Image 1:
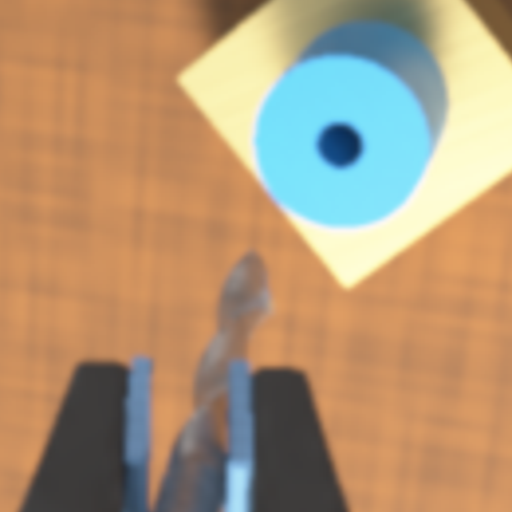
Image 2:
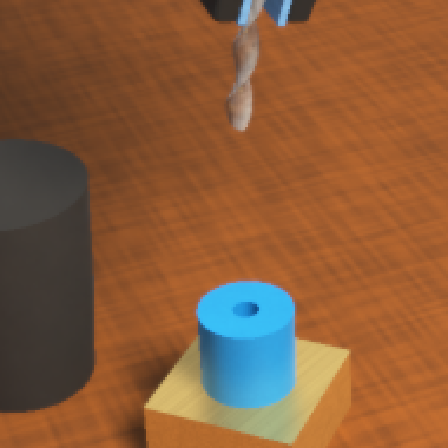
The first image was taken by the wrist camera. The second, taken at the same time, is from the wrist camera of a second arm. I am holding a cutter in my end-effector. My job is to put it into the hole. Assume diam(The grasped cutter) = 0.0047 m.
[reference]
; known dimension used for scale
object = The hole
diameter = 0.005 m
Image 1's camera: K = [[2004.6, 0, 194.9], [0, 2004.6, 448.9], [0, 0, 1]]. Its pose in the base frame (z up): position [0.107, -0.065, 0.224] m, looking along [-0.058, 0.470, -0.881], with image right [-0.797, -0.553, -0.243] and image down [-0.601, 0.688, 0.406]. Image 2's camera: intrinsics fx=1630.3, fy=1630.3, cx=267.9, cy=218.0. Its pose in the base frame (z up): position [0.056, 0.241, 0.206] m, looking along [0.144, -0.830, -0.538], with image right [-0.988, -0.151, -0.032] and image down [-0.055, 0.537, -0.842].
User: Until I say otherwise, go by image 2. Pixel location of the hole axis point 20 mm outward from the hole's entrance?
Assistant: (241, 218)
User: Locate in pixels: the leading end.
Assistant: (236, 123)
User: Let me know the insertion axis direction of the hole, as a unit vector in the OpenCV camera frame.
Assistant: [0.03, 0.84, 0.54]
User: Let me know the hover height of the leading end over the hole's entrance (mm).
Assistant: 39.4
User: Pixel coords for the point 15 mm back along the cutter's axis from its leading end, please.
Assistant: (245, 50)
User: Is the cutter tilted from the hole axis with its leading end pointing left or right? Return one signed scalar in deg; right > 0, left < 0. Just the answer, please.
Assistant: -8
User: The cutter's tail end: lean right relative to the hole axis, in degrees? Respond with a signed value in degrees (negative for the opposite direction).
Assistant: 8
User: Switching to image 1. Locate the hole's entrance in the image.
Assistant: (340, 145)
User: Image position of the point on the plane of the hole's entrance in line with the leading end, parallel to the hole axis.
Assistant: (340, 145)
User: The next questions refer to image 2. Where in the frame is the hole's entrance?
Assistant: (245, 309)
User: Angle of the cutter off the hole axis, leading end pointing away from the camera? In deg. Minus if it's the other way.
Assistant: 7
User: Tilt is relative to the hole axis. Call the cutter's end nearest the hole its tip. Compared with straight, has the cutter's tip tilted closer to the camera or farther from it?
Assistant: Farther from the camera.
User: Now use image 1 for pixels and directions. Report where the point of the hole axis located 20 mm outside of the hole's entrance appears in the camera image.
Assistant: (301, 204)
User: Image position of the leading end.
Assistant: (255, 274)
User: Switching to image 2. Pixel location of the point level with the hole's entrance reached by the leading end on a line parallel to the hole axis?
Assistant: (245, 309)
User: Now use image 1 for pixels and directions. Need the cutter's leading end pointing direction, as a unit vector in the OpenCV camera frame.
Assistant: [0.17, -0.56, 0.81]
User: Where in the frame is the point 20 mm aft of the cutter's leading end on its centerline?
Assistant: (217, 405)
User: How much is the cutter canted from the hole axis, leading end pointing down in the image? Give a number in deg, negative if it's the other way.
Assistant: -10
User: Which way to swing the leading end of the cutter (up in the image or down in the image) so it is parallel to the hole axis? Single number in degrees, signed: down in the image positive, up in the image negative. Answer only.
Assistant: 10
